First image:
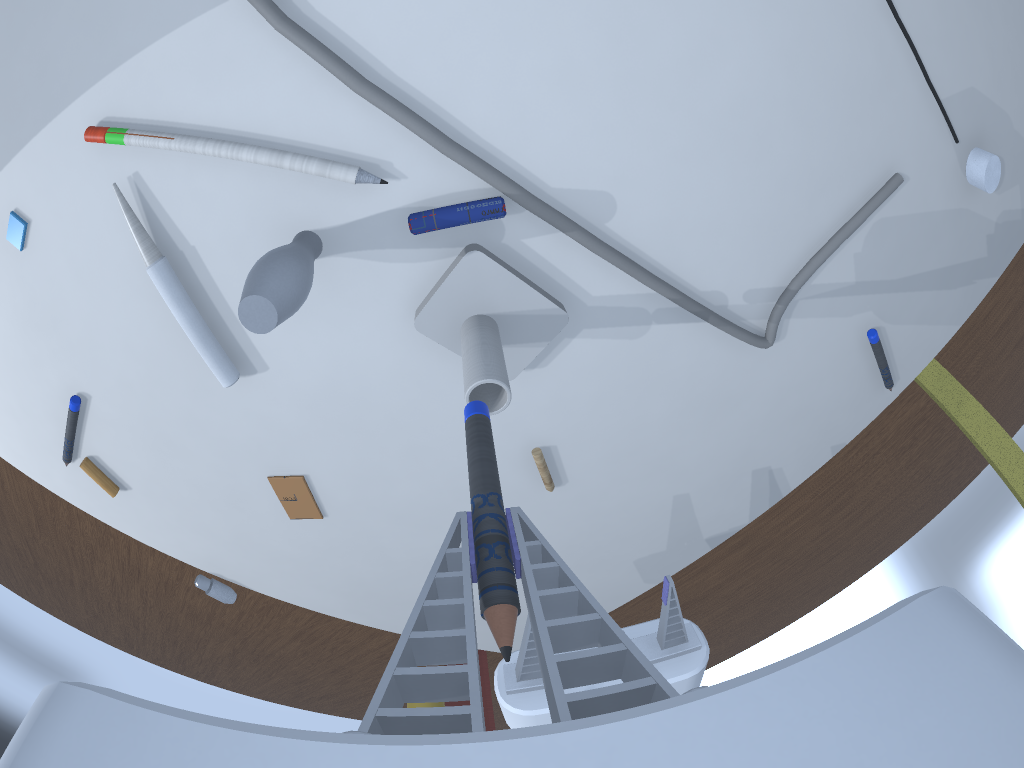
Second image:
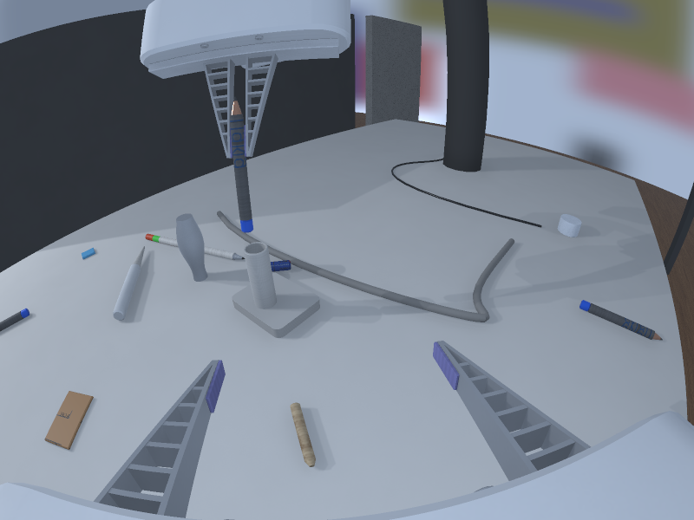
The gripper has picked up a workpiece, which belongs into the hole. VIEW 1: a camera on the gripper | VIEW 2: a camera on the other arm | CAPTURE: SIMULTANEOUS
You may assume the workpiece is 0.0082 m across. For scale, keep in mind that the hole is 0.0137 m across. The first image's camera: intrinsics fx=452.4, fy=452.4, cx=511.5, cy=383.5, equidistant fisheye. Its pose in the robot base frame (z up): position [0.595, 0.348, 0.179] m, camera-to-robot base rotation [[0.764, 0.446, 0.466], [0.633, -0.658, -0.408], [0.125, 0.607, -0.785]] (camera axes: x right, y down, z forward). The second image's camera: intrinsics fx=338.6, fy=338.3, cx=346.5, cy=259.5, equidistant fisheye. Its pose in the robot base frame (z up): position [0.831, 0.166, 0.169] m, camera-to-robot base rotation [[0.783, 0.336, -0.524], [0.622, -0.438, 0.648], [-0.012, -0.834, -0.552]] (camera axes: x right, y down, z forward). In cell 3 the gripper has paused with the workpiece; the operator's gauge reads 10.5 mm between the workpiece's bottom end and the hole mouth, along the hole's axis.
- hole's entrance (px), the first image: (488, 398)
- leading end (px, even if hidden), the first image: (476, 409)
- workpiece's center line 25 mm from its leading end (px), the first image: (481, 457)
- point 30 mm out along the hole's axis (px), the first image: (496, 460)
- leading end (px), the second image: (247, 231)
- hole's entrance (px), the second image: (255, 247)
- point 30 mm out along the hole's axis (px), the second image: (248, 206)
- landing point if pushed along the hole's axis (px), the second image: (250, 244)
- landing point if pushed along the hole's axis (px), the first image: (474, 389)
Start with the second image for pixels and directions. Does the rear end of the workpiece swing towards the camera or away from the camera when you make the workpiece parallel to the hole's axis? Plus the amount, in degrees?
7° towards
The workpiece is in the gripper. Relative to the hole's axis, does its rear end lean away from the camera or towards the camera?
away
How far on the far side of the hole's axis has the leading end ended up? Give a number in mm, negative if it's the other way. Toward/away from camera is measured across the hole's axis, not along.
6
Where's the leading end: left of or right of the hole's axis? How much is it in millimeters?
3 mm left
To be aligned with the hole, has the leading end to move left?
no
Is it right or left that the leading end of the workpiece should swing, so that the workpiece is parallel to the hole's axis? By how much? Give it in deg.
2° right
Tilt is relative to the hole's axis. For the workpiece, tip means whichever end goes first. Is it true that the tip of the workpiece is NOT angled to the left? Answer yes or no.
no
